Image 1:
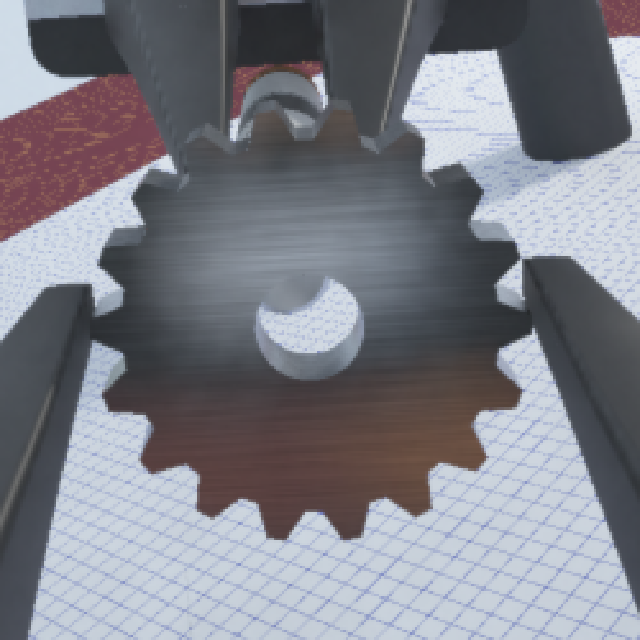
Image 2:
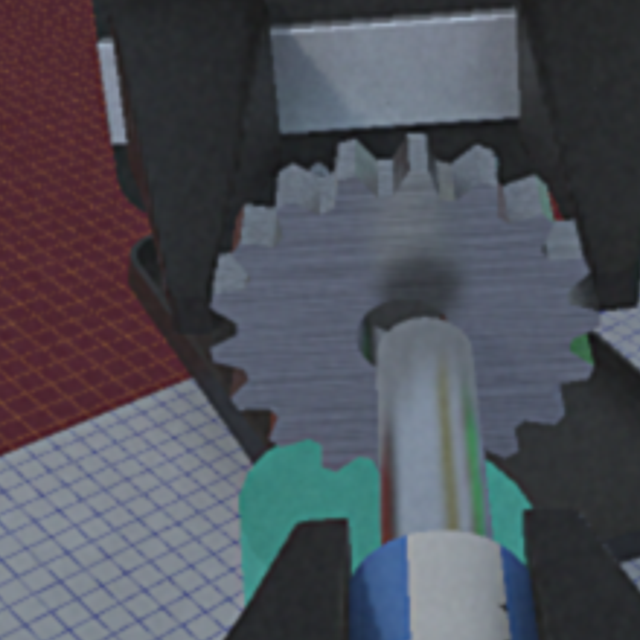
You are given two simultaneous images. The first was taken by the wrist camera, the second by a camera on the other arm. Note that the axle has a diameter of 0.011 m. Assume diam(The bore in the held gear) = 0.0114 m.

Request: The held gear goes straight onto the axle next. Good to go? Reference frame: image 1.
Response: No. Shift the held gear 0.002 m to the left and 0.002 m toward the viewer. Then guide it straight on.

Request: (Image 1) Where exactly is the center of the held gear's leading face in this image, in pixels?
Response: (307, 303)

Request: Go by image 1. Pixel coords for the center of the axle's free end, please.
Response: (285, 270)

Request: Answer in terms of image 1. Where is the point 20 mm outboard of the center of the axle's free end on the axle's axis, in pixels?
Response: (286, 326)

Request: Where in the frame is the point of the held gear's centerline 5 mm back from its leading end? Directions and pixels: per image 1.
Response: (308, 318)

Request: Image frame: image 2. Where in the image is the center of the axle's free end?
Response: (424, 351)

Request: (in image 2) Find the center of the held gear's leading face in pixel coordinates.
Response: (403, 337)

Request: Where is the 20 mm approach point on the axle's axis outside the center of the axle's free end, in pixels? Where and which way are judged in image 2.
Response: (418, 253)

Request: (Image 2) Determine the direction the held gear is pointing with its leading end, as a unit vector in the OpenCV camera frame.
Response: [-0.03, 0.54, -0.84]

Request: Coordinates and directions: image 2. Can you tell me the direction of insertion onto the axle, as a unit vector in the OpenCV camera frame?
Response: [-0.02, 0.54, -0.84]

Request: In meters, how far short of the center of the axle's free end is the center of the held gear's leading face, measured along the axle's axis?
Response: 0.006 m

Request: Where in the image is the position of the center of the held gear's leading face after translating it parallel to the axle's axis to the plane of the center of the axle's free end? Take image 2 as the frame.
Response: (405, 368)

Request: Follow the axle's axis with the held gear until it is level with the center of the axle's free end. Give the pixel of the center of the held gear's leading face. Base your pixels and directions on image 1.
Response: (306, 288)
